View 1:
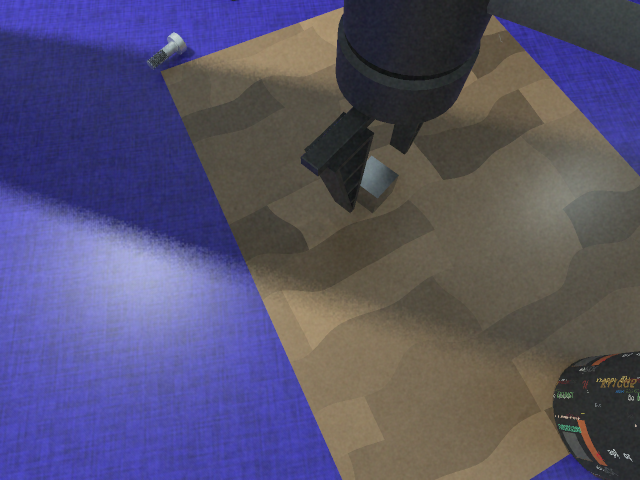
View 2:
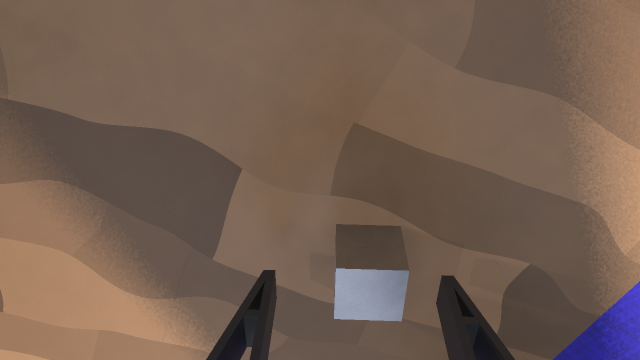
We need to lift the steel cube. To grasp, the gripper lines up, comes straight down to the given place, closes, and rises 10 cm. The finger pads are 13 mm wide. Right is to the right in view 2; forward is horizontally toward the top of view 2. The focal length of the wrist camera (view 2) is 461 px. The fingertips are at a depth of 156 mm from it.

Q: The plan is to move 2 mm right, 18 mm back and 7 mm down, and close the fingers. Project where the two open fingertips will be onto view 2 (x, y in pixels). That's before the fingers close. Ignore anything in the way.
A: (286, 306) and (434, 310)

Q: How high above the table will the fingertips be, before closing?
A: 8 mm

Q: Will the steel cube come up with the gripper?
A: No

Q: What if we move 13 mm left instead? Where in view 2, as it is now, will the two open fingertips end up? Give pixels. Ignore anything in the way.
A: (237, 283) and (398, 288)
